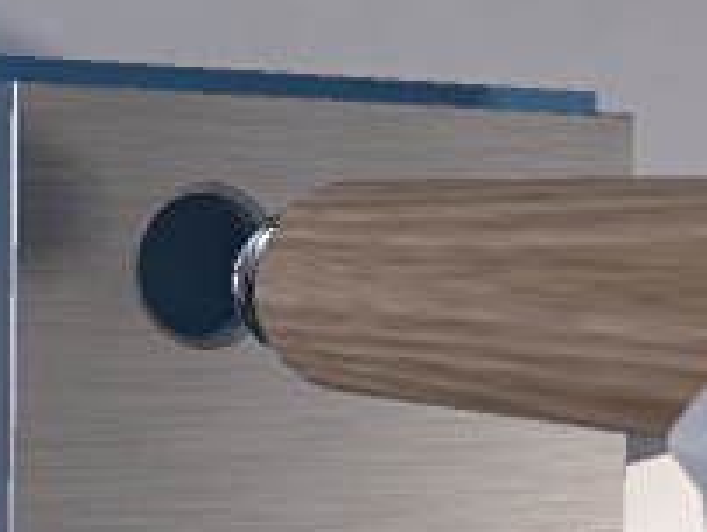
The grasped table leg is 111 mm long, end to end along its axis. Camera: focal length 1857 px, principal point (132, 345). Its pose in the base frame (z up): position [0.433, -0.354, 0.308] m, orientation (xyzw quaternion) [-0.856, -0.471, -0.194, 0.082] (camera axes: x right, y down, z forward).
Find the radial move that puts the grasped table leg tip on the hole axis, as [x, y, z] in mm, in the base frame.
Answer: [-3.2, -1.8, 0.0]
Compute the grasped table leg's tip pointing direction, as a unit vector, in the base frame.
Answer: [0.03, 0.08, -1.00]
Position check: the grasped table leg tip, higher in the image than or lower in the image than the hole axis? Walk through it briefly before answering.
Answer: Tip at (297, 282), hole at (208, 265)
Gap along the axis ≈ 14.7 mm
Pushed straight in, it lands at (234, 281)
Its miss has a component of 15.2 px down in the image
Scale that way ≈ 8.8 px/mm
Offset = 15.2 / 8.8 = 1.7 mm
Answer: Lower
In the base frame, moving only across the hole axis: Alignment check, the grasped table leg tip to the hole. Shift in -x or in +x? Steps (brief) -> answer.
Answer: Move down in the image ≈ -1.7 mm, along [0.84, -0.54, 0.00]
Move away from the camera ≈ -3.3 mm, along [0.54, 0.84, 0.00]
x: -1.7 × 0.84 + -3.3 × 0.54 = -3.2 mm
Answer: -x
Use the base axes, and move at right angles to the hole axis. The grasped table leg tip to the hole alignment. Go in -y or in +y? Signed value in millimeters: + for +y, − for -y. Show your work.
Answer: Move down in the image ≈ -1.7 mm, along [0.84, -0.54, 0.00]
Move away from the camera ≈ -3.3 mm, along [0.54, 0.84, 0.00]
y: -1.7 × -0.54 + -3.3 × 0.84 = -1.9 mm
Answer: -1.9
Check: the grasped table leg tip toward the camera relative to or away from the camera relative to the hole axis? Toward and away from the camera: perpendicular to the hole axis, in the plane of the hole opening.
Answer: Away
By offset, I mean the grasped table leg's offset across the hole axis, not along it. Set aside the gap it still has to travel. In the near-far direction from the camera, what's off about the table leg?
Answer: It's too far from the camera.
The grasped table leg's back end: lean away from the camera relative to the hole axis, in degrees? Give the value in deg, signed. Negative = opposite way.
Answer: -5
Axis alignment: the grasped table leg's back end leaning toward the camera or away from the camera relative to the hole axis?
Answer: Toward
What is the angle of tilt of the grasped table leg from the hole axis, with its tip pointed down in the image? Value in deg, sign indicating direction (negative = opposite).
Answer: -1
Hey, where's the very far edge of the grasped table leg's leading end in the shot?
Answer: (358, 283)
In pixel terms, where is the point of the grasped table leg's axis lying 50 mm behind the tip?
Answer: (554, 300)
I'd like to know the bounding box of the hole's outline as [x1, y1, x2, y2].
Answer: [142, 191, 273, 338]
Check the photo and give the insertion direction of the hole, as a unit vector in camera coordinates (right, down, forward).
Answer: [-0.41, -0.04, 0.91]
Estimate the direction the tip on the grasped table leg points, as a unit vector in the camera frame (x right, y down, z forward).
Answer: [-0.33, -0.06, 0.94]
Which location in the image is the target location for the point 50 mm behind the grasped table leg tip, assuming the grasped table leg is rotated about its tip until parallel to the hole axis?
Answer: (596, 290)
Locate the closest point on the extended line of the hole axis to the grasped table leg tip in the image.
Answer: (271, 266)
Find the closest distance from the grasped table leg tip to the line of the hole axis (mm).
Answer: 3.7 mm
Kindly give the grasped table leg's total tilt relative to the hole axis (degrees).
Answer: 5°
